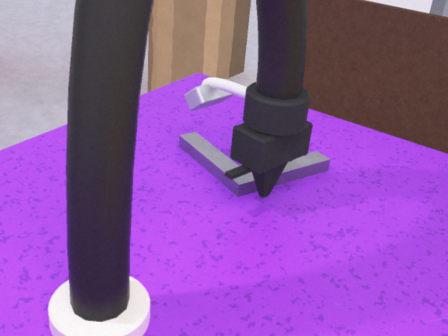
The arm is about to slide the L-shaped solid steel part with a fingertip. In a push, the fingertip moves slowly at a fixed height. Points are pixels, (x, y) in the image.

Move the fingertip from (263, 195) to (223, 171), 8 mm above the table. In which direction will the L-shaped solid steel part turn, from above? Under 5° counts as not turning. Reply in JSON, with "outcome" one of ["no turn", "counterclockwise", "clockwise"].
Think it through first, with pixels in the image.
In the image, it goes mostly left.
The center of mass is at (248, 165).
The push's line passes below the center of mass.
Pushing left, below the center of mass, turns it clockwise.
Answer: {"outcome": "clockwise"}
